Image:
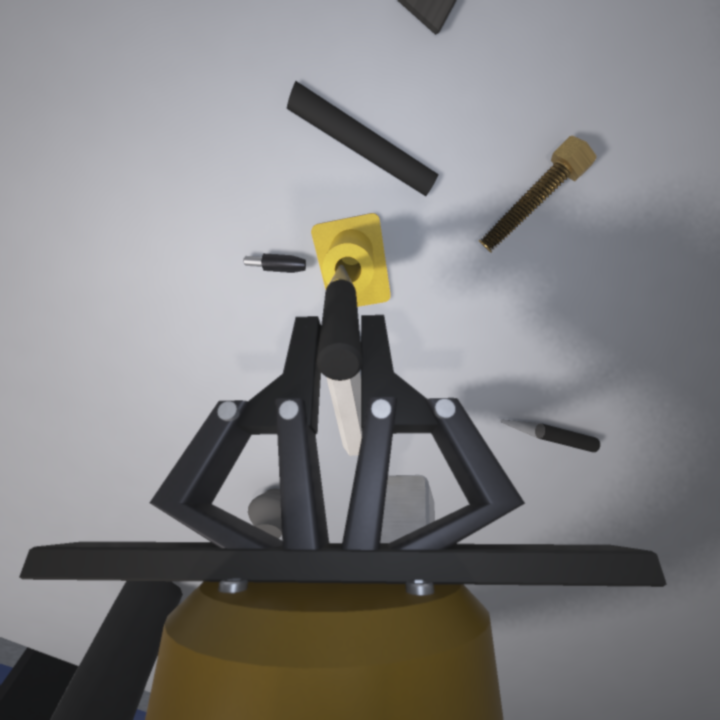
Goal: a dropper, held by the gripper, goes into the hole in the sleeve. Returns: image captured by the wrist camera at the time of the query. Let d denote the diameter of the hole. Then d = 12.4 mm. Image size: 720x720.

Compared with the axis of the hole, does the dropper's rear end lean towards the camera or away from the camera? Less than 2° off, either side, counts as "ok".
ok

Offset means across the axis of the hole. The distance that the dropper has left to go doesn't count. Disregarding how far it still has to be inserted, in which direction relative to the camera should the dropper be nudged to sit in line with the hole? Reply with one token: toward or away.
away

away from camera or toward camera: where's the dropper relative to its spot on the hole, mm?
toward camera, 1 mm

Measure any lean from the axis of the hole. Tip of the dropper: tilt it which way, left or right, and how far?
4° to the right
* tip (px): [341, 267]
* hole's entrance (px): [348, 270]
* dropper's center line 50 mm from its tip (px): [340, 316]
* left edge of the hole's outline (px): [334, 266]
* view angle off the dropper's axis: 18°
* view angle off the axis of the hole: 17°
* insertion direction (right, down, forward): [0.03, -0.53, 0.85]
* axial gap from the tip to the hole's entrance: 2 mm
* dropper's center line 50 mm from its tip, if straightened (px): [329, 311]
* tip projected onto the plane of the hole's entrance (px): [341, 266]
